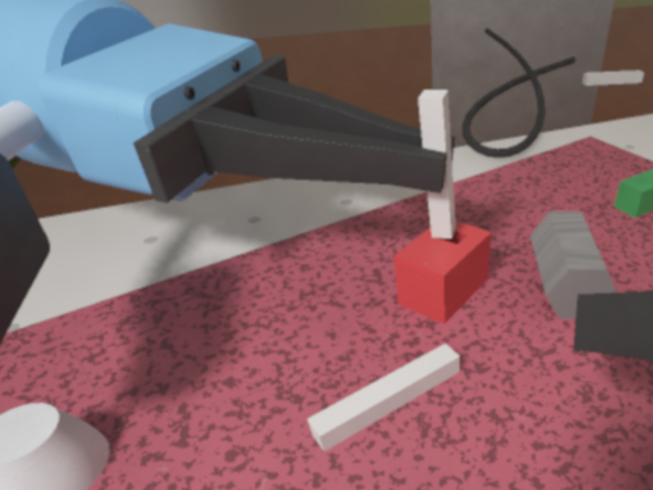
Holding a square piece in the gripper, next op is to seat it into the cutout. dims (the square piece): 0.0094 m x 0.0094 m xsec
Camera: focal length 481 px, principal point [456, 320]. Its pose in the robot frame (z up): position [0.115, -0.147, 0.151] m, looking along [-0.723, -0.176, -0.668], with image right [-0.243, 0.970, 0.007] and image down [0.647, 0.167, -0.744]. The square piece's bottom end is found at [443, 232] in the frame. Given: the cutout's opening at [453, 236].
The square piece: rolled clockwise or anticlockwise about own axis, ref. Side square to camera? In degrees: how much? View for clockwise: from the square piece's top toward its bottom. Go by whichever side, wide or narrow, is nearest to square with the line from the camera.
Unclear from this view: probably between 41 deg clockwise and 7 deg clockwise. I'd look again from closer, or from another side.
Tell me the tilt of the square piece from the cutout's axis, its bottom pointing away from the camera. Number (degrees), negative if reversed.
1
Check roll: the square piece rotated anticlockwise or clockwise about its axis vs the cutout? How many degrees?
Hard to tell from this view: probably between 9 deg anticlockwise and 42 deg anticlockwise. A closer look or another angle would help.
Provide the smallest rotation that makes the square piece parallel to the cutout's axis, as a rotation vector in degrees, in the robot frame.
[-3, -2, 0]
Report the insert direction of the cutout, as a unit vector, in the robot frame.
[0.00, 0.00, -1.00]
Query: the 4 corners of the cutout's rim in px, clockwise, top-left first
[439, 238], [450, 229], [468, 235], [457, 244]
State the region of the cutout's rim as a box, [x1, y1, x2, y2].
[439, 229, 468, 244]
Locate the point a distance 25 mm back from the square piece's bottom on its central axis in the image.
[440, 183]
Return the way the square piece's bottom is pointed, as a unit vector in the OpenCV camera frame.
[0.05, 0.73, 0.68]
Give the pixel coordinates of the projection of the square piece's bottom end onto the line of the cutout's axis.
[453, 234]
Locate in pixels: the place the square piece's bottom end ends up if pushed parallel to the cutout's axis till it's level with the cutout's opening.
[443, 234]
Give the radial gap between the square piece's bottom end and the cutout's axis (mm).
5.0
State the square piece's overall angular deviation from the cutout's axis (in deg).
3
